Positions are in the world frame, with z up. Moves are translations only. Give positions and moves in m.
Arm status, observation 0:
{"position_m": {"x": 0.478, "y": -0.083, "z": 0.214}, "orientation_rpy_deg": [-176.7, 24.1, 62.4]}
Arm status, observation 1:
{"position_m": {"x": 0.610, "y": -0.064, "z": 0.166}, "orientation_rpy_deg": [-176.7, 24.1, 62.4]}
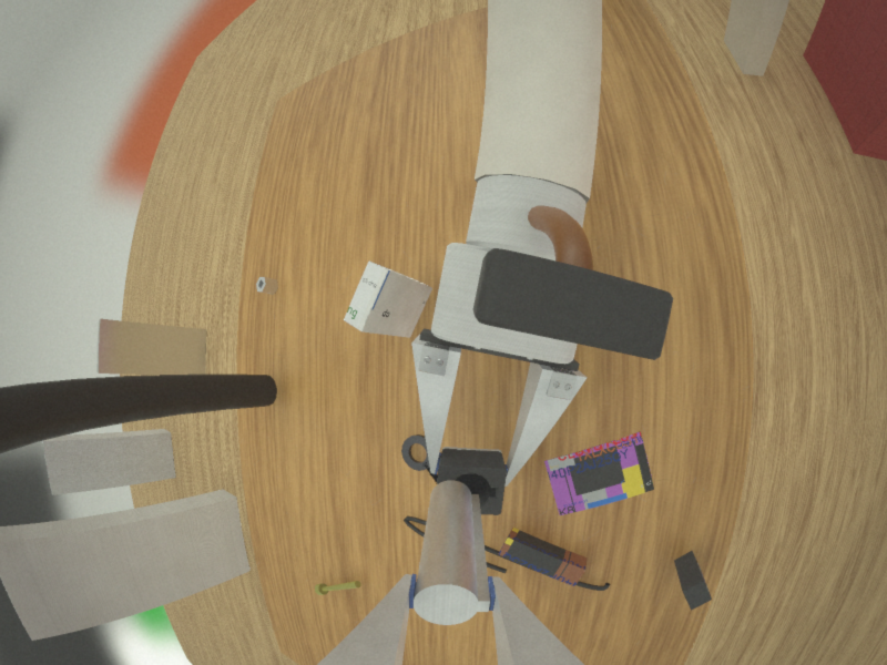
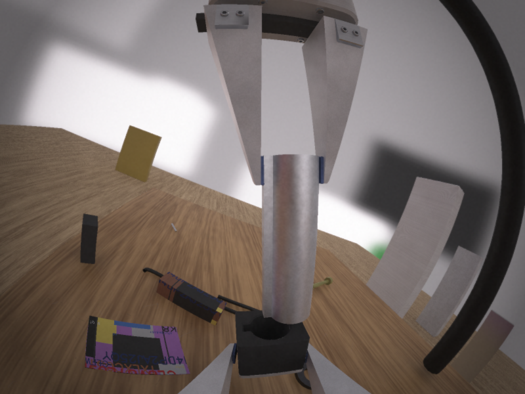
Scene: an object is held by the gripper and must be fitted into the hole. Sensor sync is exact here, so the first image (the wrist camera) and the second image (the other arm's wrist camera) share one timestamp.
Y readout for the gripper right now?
-0.064
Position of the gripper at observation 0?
{"x": 0.478, "y": -0.083, "z": 0.214}
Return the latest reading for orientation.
[-176.7, 24.1, 62.4]
